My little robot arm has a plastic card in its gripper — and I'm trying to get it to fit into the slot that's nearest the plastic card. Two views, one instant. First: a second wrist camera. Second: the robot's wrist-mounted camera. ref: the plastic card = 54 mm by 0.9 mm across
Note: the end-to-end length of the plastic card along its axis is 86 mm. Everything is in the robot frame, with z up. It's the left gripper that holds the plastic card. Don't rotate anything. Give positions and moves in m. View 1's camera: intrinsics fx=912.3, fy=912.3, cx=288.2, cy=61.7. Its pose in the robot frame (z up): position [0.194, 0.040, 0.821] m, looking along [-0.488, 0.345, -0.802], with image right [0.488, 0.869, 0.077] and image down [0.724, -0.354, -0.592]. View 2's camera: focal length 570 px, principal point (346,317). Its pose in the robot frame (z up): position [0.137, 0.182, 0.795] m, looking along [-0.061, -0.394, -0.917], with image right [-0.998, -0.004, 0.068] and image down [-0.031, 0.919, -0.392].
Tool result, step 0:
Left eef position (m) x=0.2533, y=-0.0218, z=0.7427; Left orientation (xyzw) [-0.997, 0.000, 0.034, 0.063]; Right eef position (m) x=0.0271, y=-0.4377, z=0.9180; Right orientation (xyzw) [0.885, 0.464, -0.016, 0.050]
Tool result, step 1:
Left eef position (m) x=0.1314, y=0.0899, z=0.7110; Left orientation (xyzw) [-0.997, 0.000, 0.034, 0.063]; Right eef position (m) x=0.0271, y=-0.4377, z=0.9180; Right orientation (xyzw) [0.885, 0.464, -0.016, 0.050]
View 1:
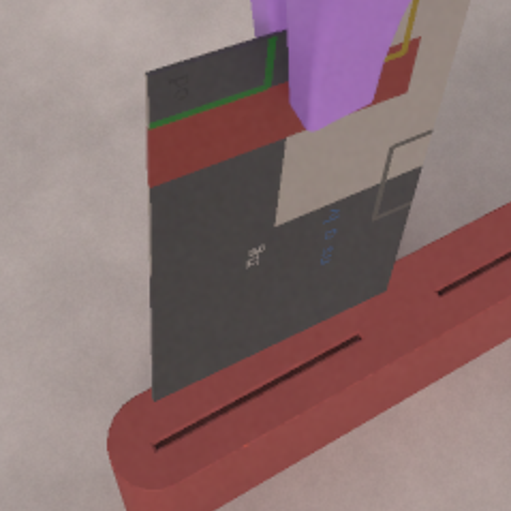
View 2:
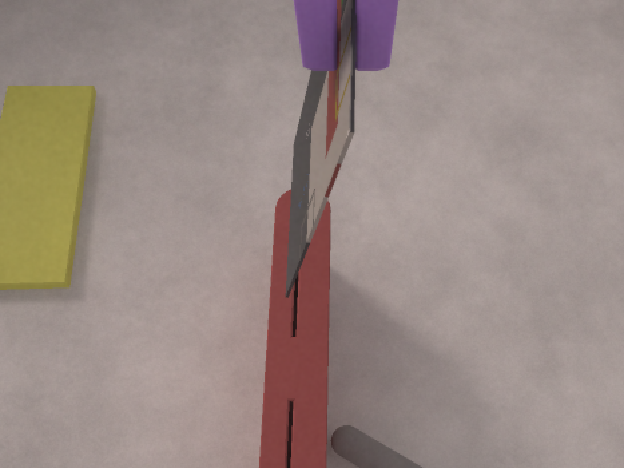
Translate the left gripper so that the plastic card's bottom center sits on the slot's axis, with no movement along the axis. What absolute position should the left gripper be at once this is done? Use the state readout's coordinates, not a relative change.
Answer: x=0.1299, y=0.0896, z=0.7110
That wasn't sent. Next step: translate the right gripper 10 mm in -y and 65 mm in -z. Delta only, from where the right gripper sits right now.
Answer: x=0.0000, y=-0.0100, z=-0.0650
